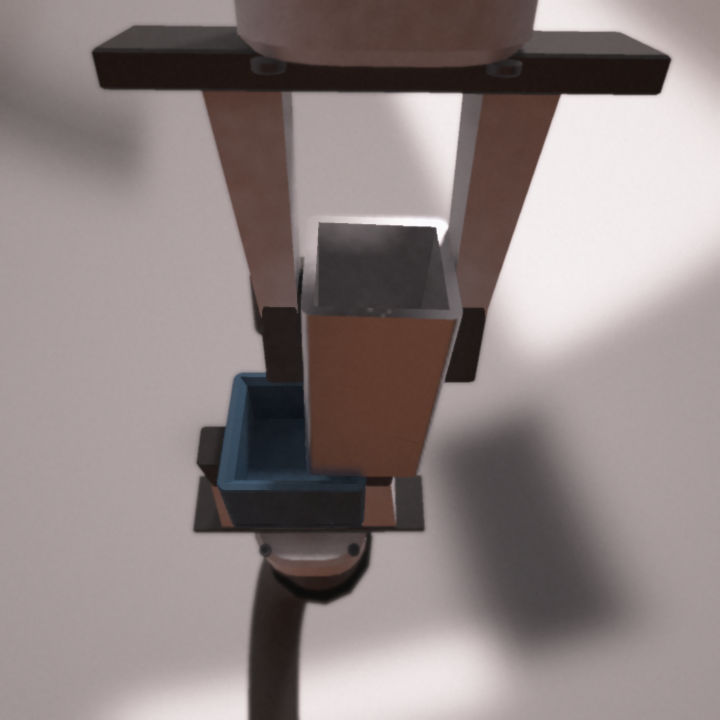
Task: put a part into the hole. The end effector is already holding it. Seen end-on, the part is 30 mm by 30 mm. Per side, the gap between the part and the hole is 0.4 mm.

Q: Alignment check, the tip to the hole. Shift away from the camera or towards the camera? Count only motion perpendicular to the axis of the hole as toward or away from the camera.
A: away

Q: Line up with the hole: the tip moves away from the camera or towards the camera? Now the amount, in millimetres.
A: 2 mm away

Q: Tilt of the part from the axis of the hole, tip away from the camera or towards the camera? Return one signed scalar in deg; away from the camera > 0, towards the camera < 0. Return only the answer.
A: -1

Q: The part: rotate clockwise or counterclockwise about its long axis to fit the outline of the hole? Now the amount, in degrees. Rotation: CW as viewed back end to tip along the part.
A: 0°

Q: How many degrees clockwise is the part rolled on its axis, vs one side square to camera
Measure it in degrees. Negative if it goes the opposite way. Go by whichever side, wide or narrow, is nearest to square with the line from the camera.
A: -6

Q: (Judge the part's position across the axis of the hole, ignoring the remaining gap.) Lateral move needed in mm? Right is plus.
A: -19 mm

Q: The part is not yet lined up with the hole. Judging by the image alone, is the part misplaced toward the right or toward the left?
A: Toward the right

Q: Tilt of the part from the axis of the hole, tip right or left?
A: left

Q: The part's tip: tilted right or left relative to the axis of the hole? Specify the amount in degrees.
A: 2° left

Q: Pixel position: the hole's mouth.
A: (295, 426)

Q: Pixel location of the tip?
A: (362, 427)

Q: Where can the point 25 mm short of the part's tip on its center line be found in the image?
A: (368, 371)

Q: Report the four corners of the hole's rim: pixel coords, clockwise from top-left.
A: (246, 382), (350, 382), (350, 476), (232, 477)

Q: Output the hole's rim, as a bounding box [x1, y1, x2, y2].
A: [232, 382, 350, 477]

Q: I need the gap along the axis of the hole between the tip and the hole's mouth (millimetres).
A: 1

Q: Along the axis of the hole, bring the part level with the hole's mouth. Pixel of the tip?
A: (362, 429)

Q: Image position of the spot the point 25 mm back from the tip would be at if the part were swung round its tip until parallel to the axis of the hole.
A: (365, 373)

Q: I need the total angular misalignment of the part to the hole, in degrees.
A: 3
